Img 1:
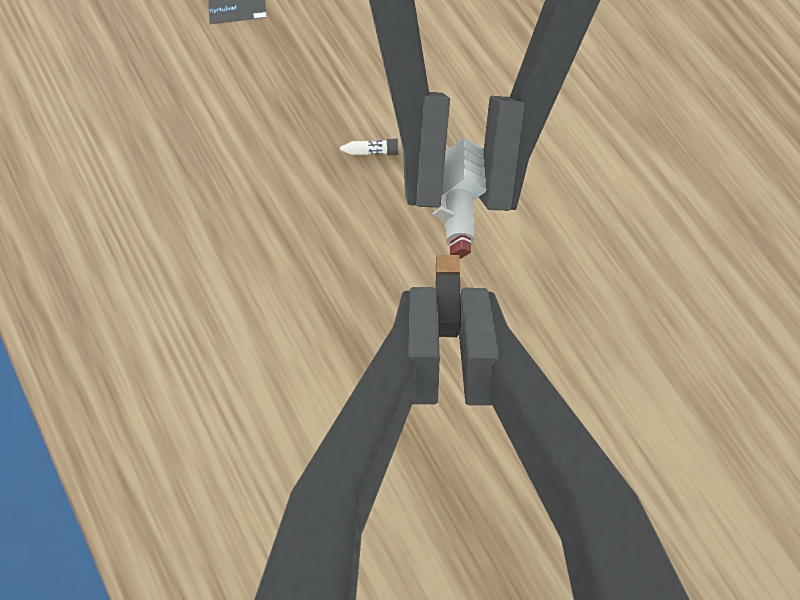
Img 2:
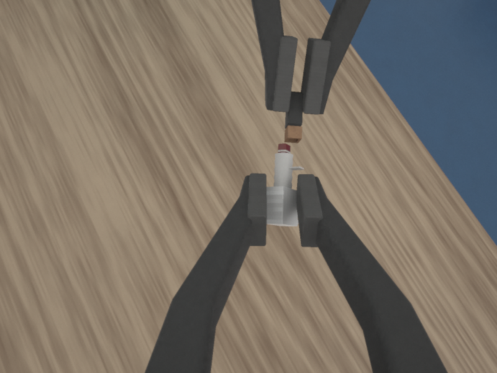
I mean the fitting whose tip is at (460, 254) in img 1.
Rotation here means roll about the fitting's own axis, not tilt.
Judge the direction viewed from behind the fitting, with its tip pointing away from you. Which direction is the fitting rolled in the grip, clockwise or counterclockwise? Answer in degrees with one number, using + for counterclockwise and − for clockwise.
31
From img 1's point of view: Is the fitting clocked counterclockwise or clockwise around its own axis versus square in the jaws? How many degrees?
31 degrees clockwise
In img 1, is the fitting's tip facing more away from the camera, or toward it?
toward
